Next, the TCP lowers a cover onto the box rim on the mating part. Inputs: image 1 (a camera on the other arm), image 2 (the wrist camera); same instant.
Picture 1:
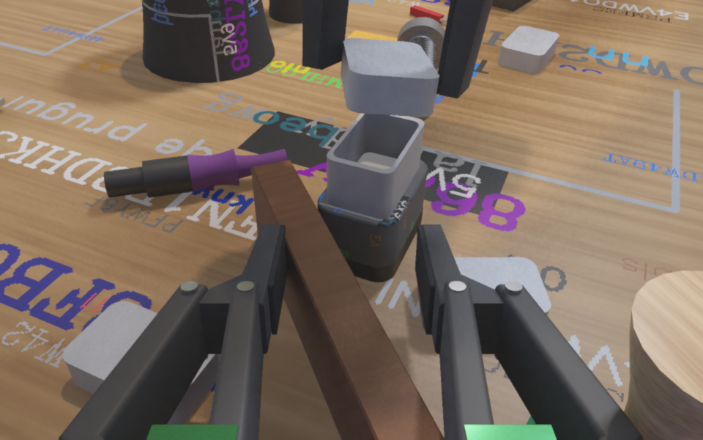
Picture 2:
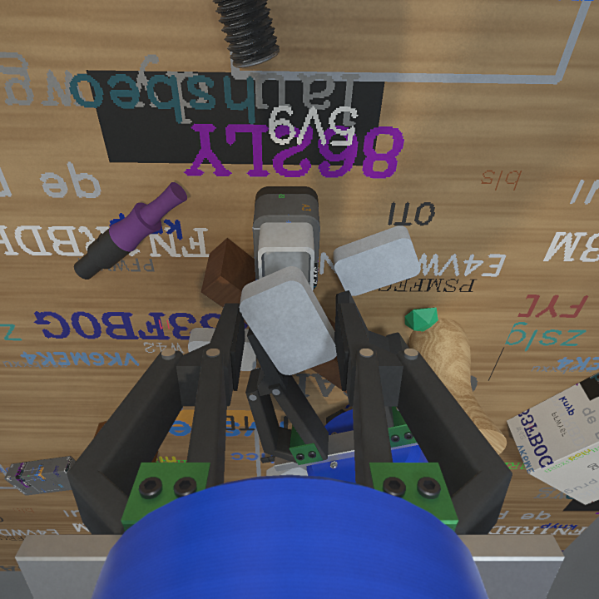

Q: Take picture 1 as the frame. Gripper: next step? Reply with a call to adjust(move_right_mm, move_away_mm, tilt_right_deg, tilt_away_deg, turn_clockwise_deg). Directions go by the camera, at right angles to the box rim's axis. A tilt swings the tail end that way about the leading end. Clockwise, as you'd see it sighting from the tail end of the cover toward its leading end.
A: adjust(-1.0, 2.1, -3, -9, 26)

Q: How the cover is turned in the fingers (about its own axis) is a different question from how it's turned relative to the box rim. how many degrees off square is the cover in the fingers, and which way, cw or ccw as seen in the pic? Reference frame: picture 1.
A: 26° ccw

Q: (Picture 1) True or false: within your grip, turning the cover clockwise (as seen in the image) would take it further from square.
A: False
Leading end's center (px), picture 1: (383, 92)
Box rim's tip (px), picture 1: (377, 138)
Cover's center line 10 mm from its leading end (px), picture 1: (387, 63)
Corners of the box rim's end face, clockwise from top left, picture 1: (366, 106), (426, 120), (391, 175), (323, 158)
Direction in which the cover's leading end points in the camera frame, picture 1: [-0.09, 0.86, 0.51]
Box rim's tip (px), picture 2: (286, 282)
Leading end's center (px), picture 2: (289, 314)
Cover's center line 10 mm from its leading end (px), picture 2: (290, 327)
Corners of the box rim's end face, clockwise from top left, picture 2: (257, 246), (314, 246), (311, 314), (261, 314)
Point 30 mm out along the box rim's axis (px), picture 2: (285, 329)
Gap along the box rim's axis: 19.4 mm
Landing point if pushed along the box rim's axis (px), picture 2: (289, 285)
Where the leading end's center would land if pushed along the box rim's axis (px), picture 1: (380, 141)
